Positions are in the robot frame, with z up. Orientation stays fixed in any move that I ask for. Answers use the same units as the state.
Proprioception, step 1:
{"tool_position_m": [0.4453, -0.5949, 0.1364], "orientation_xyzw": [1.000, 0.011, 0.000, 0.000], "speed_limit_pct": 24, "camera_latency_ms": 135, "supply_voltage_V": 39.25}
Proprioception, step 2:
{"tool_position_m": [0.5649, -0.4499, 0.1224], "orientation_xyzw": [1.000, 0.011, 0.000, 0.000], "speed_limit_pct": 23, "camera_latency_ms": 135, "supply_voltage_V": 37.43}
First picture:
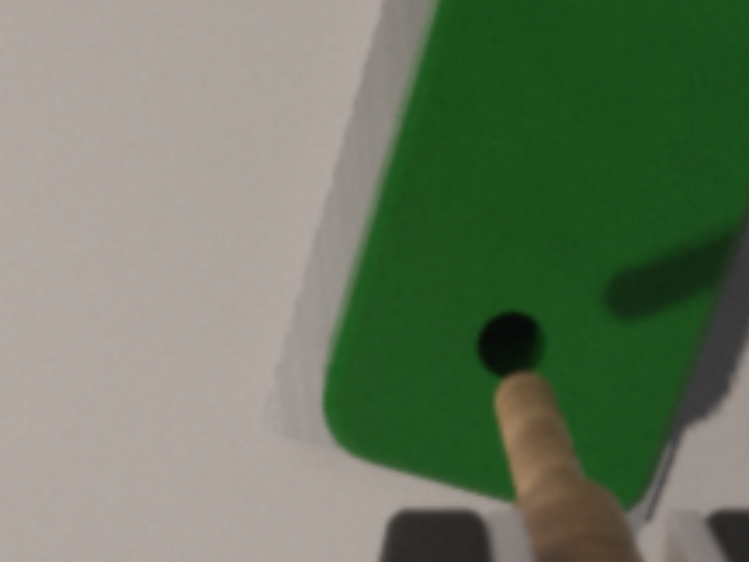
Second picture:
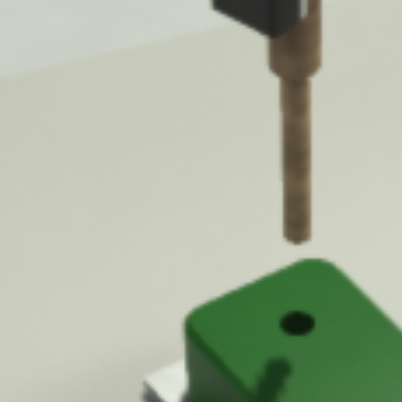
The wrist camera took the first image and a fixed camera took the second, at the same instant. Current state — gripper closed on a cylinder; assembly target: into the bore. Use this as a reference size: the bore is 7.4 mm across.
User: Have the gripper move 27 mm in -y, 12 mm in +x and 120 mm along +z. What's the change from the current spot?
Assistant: [0.0120, -0.0270, 0.1200]
